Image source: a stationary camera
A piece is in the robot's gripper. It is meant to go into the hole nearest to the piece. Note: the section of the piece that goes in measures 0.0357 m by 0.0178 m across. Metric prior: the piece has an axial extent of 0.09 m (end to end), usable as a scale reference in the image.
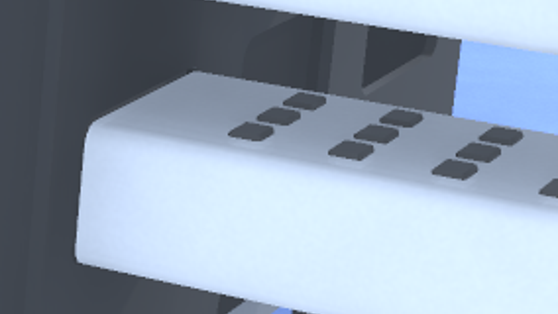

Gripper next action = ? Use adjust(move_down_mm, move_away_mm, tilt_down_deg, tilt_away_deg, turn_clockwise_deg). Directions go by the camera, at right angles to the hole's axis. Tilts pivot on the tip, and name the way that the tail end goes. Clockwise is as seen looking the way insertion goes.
adjust(0.0, 0.0, 0, 0, 0)

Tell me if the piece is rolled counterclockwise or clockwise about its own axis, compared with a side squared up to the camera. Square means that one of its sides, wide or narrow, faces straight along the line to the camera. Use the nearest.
counterclockwise
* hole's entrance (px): [138, 163]
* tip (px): [139, 164]
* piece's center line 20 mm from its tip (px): [294, 194]
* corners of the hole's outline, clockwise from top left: [83, 121], [201, 62], [187, 202], [70, 272]
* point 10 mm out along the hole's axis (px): [214, 178]
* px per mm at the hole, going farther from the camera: 2.9
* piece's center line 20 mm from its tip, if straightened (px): [294, 194]
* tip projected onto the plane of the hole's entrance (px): [138, 163]
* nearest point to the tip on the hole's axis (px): [139, 164]
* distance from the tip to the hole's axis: 0.0 mm
